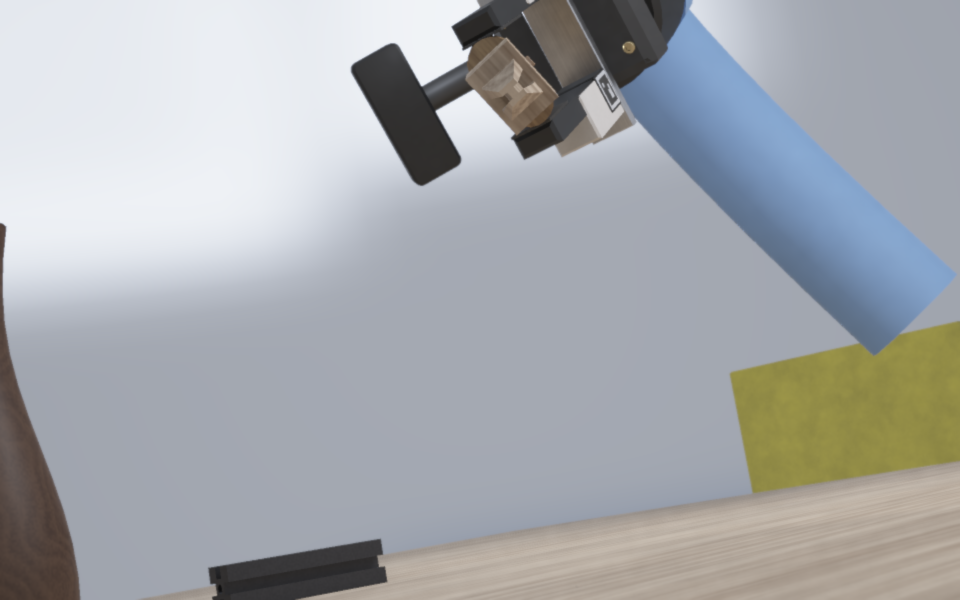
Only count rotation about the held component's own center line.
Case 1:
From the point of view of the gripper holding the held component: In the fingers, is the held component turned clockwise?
yes
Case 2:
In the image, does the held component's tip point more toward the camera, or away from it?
toward
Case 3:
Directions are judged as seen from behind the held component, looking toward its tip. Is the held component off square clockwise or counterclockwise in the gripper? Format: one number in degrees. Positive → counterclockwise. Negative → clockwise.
-14.0
